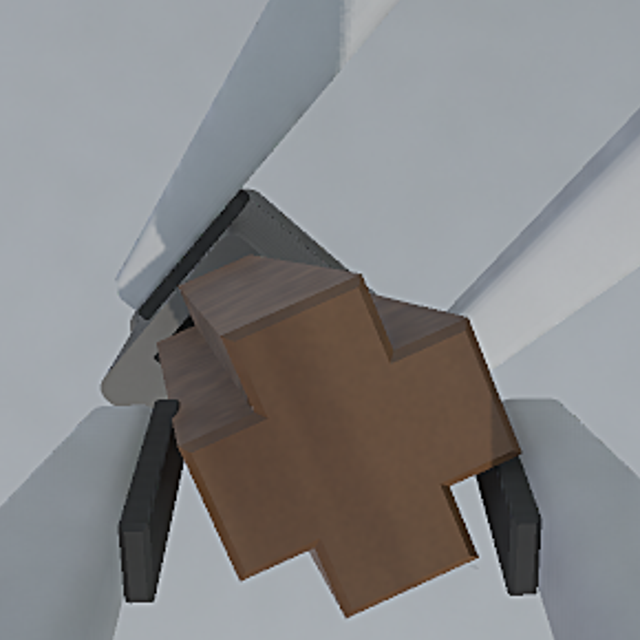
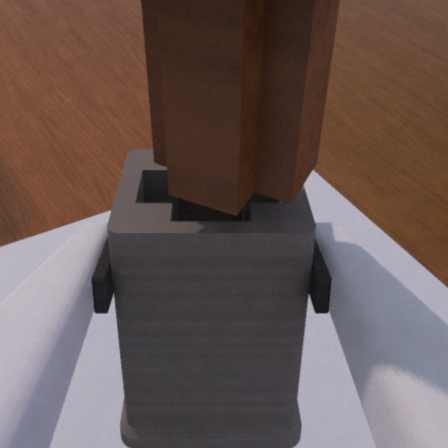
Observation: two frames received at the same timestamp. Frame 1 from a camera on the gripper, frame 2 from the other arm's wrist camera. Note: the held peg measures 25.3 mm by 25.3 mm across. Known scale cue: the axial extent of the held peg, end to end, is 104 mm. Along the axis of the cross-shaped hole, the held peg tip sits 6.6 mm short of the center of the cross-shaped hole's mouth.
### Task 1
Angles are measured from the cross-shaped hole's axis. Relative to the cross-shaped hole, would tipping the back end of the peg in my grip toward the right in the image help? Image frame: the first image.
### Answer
No
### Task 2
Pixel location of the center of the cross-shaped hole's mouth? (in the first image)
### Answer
[244, 379]
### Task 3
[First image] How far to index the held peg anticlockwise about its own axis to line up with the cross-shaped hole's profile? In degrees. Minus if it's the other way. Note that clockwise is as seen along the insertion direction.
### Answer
27
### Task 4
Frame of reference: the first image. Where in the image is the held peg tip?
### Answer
[246, 345]
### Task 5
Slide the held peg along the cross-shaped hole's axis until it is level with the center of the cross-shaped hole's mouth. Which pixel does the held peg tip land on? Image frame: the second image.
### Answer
[234, 200]
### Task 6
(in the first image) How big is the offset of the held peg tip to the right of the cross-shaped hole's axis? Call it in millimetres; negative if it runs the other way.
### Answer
0.8
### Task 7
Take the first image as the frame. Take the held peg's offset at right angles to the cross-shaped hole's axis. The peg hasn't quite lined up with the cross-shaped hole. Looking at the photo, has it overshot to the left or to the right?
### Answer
It has overshot to the right.
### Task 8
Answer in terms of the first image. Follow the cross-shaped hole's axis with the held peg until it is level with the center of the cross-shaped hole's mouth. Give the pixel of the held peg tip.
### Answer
[248, 335]
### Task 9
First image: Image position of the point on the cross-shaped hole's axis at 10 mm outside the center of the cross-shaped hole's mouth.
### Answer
[241, 395]
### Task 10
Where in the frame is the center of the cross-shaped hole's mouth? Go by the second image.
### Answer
[211, 185]
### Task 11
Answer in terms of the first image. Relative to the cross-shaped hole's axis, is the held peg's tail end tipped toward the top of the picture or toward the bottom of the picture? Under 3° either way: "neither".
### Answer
Up
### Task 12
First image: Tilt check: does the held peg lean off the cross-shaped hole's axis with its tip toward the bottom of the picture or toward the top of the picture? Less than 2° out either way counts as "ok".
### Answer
Down
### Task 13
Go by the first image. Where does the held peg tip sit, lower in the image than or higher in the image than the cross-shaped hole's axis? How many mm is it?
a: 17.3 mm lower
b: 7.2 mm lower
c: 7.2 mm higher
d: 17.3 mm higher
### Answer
c
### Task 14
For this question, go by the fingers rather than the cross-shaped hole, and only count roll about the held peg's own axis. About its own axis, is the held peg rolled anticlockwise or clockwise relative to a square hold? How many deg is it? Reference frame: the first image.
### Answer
22° anticlockwise
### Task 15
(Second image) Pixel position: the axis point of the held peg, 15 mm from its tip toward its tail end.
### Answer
[237, 88]
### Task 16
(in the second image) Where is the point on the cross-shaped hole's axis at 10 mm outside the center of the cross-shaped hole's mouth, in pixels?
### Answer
[211, 135]
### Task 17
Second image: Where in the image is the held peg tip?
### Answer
[235, 166]
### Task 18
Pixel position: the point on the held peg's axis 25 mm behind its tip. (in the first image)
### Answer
[261, 359]
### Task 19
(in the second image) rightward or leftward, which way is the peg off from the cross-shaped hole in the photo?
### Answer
rightward
